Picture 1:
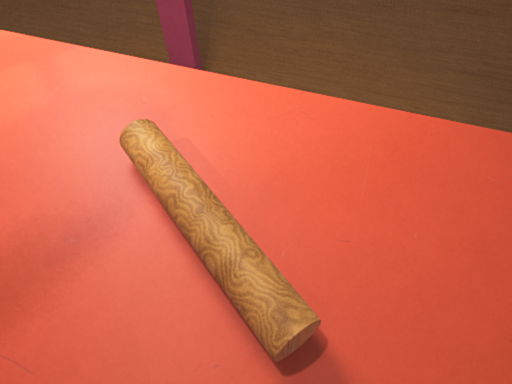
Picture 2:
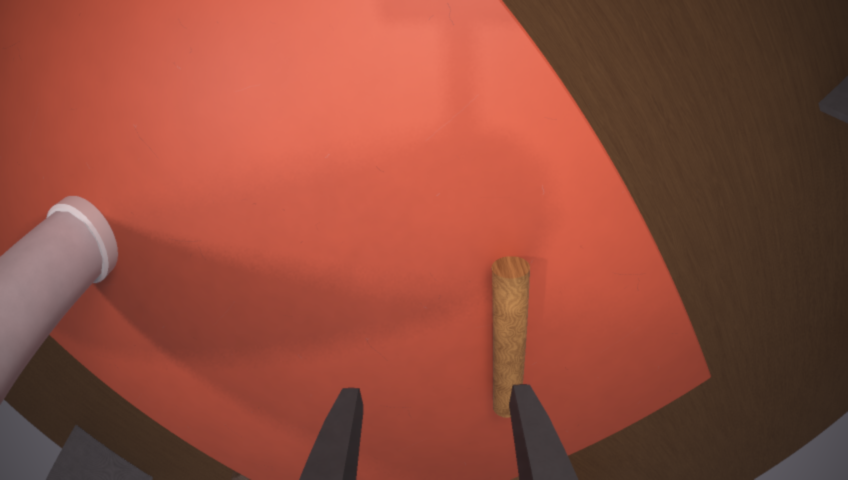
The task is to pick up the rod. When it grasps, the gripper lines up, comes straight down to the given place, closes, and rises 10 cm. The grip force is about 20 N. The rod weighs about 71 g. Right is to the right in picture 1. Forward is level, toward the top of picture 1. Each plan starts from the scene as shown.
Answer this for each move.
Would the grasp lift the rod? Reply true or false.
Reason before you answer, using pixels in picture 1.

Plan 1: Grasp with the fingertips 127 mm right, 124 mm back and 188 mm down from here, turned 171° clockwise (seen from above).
Open fingertips: (144, 274) and (206, 230)
Their height above the table: 5 mm
Way in: a finger hits the rod at (197, 202).
Answer: false

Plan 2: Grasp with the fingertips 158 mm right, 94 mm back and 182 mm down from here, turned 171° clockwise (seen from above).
Open fingertips: (202, 224) and (257, 186)
Their height above the table: 10 mm
Way in: a finger hits the rod at (202, 211).
Answer: false

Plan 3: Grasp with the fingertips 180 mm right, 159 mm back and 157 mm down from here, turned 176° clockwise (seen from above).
Open fingertips: (227, 313) and (303, 260)
Their height above the table: 36 mm
Way in: clear.
Between the pads: nothing. They close 7 mm short of it.
Answer: false
